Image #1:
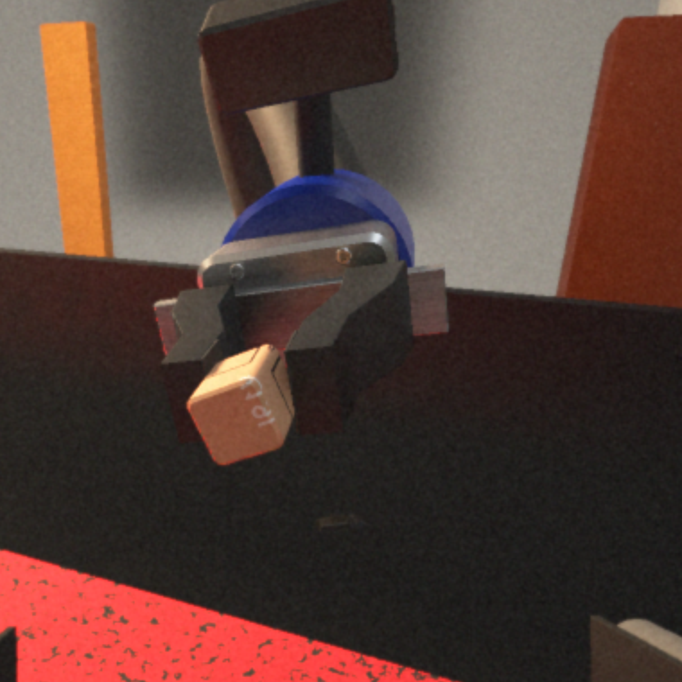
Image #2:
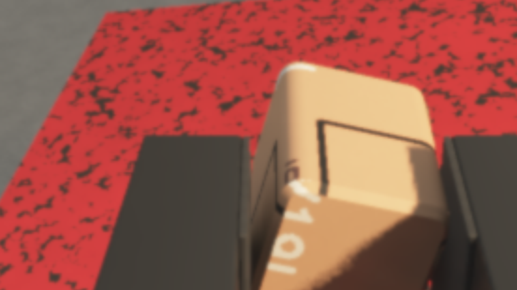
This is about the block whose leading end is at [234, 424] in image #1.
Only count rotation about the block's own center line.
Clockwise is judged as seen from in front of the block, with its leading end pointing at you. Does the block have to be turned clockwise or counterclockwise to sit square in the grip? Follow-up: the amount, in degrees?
clockwise, 14 degrees
